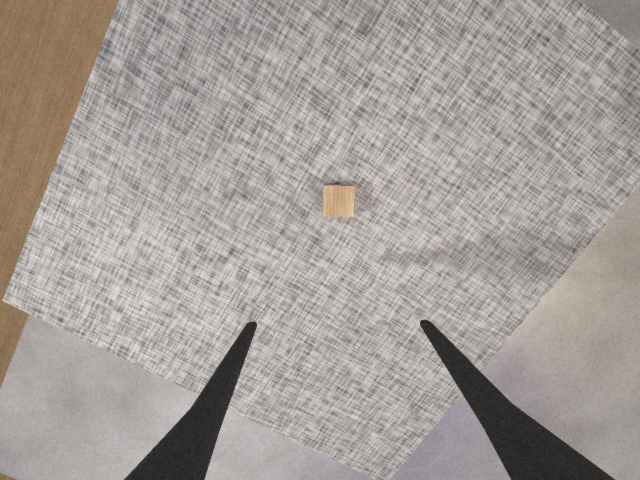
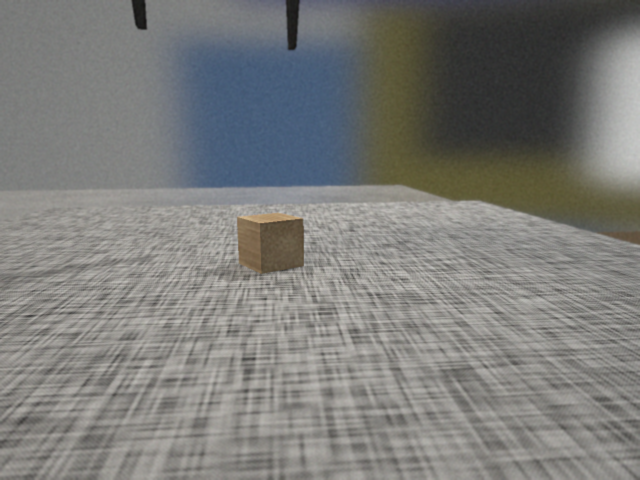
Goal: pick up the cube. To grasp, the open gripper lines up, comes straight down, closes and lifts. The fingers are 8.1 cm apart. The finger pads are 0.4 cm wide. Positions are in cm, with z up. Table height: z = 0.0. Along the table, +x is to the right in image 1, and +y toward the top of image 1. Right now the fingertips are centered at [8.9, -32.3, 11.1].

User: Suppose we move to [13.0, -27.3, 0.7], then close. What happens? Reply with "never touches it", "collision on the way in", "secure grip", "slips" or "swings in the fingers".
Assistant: collision on the way in

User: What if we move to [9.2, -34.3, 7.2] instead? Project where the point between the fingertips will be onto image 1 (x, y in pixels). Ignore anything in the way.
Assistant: [337, 321]

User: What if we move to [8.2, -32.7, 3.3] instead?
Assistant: [321, 275]
